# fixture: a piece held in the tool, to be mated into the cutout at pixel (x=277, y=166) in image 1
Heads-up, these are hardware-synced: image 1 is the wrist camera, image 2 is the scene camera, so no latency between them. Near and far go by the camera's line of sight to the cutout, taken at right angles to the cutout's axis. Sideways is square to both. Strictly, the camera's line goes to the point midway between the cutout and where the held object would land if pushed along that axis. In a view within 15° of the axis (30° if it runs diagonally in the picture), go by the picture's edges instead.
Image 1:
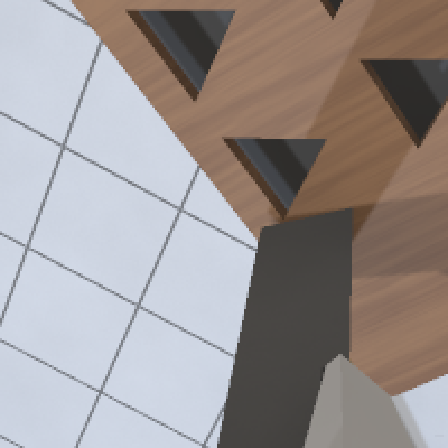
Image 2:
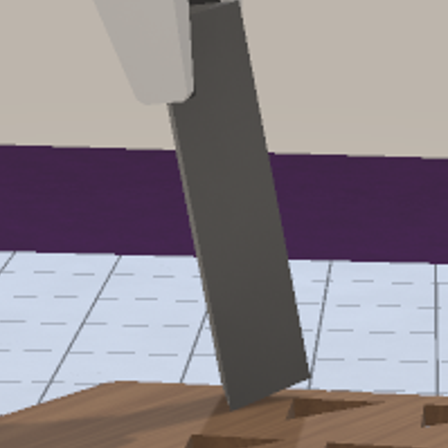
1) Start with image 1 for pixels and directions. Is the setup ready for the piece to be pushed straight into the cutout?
Not yet. Tilt the piece's back end 7° left and 7° to the far side, pivoting on its tip. Turn it 11° clockwise, as seen from its back end. Shift the piece 16 mm left and 14 mm to the near side. Then slide it straight in.
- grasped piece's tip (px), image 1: (314, 240)
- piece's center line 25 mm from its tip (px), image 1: (309, 290)
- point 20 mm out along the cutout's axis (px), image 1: (257, 204)
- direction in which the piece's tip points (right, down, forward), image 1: [-0.06, -0.47, 0.88]
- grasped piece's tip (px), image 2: (254, 391)
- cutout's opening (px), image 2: (321, 406)
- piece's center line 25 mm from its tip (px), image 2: (235, 291)
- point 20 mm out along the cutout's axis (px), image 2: (316, 321)
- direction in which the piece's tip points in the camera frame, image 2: [0.17, 0.98, 0.13]
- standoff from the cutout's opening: 2 mm
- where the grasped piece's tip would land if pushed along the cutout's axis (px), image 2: (255, 400)
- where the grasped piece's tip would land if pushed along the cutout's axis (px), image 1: (315, 236)
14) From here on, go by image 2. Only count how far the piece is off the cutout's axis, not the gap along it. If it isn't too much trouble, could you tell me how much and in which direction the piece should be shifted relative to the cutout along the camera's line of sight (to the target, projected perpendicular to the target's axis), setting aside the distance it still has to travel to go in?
15 mm toward the camera
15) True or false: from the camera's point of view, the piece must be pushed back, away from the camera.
False
